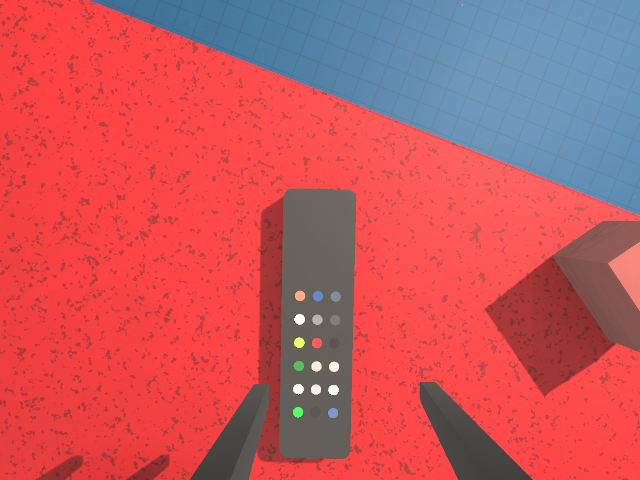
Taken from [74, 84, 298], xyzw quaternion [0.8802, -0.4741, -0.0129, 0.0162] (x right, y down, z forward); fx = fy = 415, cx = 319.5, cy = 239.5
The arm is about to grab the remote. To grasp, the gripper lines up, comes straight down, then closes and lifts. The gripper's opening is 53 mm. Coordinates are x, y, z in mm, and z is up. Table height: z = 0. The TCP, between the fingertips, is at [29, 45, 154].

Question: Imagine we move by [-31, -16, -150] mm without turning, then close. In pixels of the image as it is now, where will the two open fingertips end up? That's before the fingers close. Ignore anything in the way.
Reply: [290, 354] and [364, 353]

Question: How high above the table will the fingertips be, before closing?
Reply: 4 mm

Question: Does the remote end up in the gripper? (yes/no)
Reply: no

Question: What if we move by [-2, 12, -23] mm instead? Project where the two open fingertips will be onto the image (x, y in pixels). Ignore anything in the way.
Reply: [247, 358] and [378, 356]

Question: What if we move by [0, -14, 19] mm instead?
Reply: [298, 441] and [470, 439]

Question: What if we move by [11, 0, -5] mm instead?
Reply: [287, 362] and [432, 360]

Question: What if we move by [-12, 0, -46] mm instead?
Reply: [268, 372] and [382, 370]
